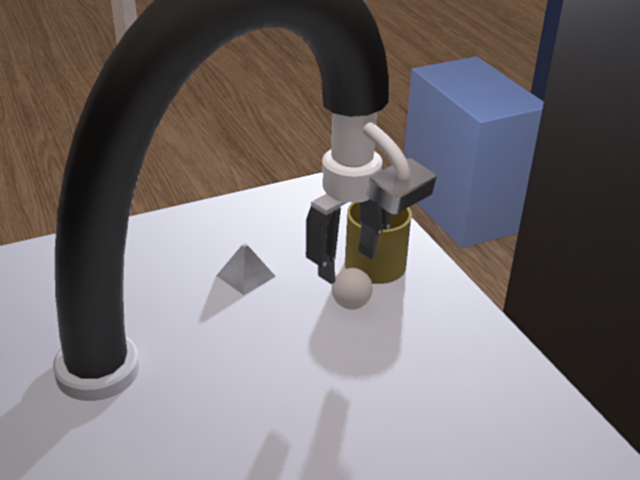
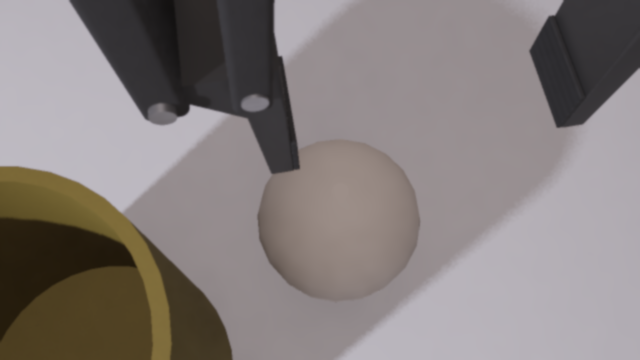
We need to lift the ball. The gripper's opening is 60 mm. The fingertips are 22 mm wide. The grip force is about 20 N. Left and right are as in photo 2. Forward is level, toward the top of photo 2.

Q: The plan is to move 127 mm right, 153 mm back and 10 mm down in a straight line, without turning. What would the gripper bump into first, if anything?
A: Nothing
